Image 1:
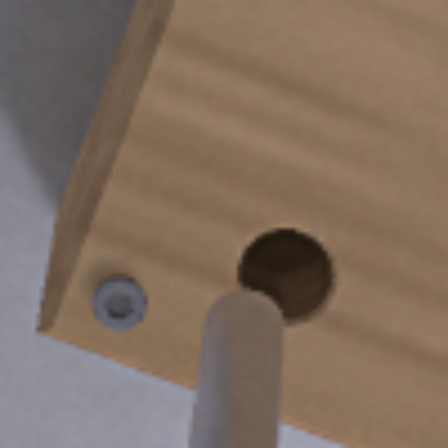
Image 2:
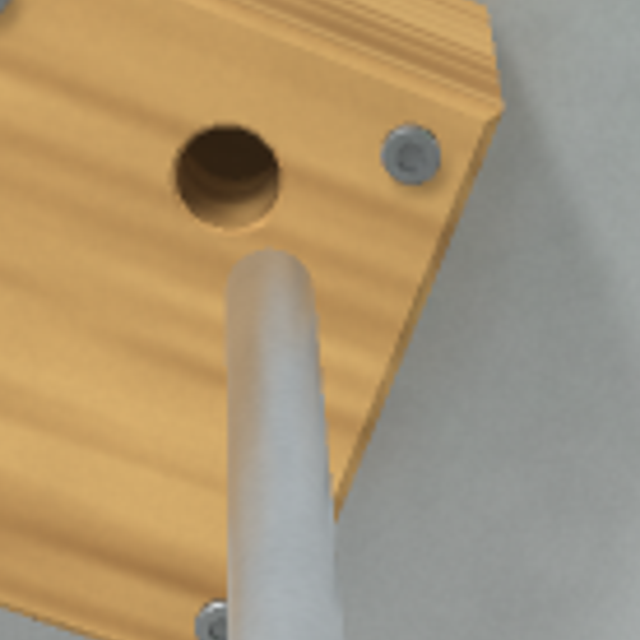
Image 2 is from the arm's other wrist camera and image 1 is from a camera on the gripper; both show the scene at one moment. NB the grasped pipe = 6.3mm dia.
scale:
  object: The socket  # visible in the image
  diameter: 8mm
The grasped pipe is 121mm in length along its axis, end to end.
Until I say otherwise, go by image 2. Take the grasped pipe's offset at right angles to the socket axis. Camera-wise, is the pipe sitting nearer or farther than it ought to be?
farther
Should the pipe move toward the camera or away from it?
toward
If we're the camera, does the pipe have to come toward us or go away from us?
toward us
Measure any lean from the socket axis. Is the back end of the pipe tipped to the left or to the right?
right
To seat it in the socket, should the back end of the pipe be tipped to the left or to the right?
left
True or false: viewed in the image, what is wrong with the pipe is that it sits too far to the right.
True
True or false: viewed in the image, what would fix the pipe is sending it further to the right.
False
